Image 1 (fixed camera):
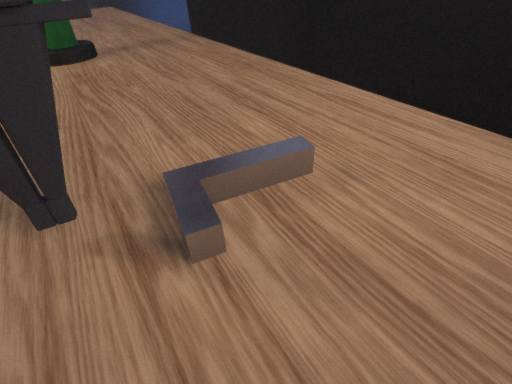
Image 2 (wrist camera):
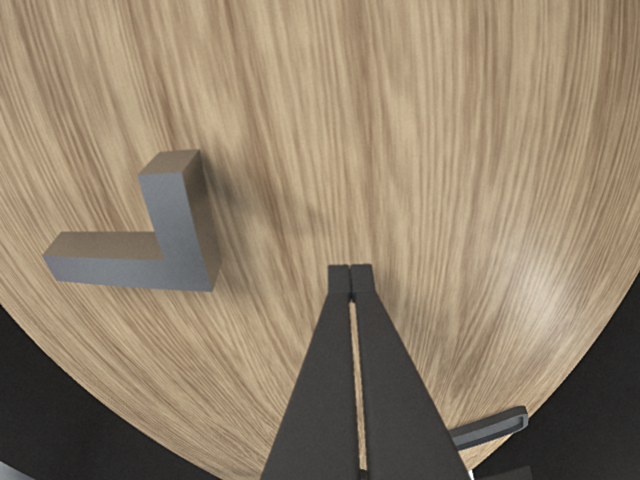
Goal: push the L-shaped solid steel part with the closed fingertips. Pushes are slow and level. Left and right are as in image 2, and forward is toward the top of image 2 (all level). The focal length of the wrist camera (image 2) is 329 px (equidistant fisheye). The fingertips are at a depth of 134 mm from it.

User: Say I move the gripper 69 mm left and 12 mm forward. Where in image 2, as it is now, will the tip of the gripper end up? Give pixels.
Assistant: [182, 248]

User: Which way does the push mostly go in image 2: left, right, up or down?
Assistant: left

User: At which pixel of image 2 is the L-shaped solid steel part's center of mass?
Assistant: [138, 245]

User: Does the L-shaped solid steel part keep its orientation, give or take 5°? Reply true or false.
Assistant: true
